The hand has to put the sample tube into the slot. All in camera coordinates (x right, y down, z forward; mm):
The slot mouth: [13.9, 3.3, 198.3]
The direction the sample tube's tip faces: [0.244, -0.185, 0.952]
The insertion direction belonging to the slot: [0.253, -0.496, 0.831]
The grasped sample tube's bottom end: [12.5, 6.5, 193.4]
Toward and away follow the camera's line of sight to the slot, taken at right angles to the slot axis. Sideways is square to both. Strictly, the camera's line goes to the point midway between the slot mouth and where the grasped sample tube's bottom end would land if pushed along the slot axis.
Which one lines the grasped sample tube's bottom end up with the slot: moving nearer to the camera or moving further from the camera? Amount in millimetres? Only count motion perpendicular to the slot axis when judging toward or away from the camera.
nearer, 0.2 mm
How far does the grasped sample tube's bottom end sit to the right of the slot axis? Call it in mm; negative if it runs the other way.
0.3
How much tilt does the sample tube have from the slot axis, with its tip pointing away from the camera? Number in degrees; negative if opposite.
19
